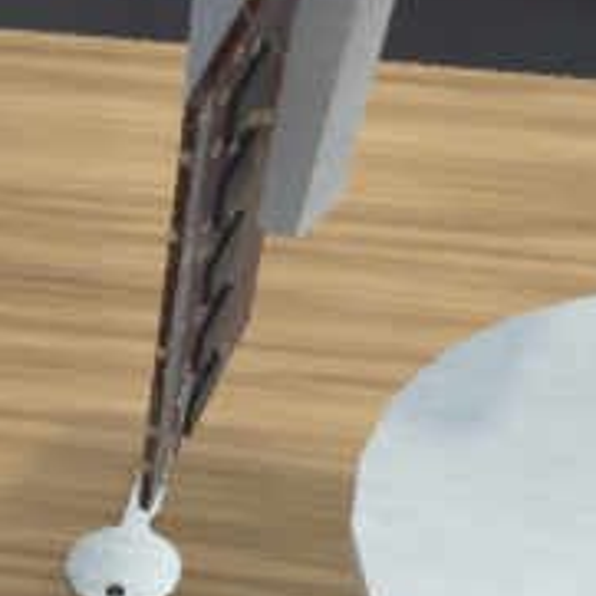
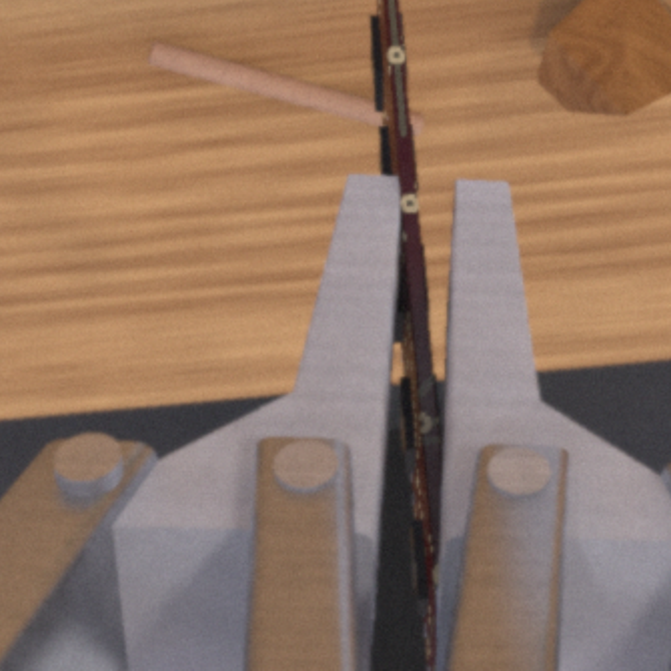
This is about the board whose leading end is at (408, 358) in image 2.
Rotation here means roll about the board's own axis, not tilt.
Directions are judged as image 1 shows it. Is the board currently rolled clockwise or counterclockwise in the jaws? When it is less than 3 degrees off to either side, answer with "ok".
clockwise

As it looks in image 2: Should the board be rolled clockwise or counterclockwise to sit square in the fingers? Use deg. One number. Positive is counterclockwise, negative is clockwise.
-7.8

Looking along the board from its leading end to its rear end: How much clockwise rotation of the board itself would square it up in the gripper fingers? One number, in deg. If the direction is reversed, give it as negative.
-7.8

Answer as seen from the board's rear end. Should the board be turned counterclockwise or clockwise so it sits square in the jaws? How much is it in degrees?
clockwise, 7.8 degrees
